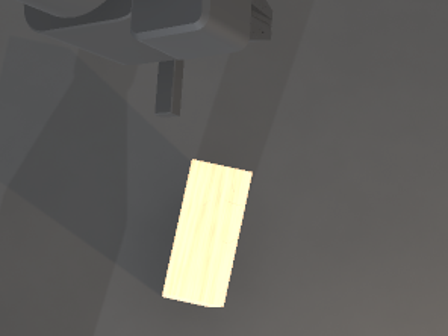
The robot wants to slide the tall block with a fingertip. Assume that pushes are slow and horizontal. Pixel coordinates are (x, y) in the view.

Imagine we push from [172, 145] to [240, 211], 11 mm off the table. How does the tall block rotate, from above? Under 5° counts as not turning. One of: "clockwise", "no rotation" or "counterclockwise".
clockwise
